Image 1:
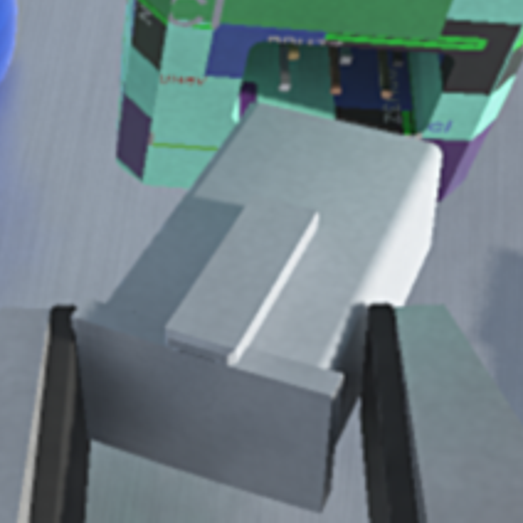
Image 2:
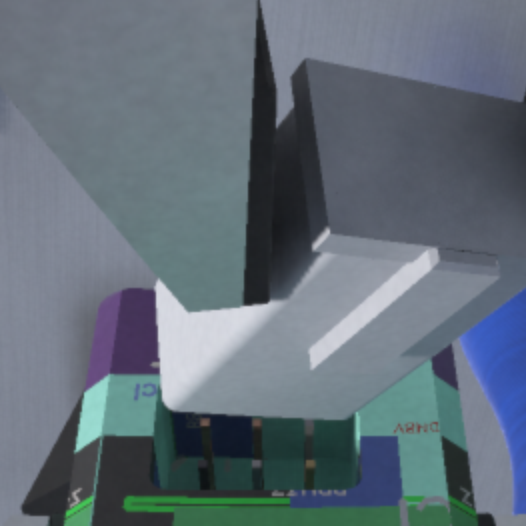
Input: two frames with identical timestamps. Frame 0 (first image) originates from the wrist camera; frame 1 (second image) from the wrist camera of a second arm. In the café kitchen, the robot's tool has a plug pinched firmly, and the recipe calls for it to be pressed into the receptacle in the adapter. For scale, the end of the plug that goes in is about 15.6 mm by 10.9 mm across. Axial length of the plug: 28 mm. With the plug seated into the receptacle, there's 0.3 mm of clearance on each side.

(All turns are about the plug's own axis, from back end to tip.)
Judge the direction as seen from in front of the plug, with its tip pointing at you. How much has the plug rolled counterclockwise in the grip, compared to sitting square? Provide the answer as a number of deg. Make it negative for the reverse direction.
2
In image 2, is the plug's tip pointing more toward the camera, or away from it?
away
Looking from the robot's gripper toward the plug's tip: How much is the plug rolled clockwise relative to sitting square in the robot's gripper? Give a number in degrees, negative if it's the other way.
2
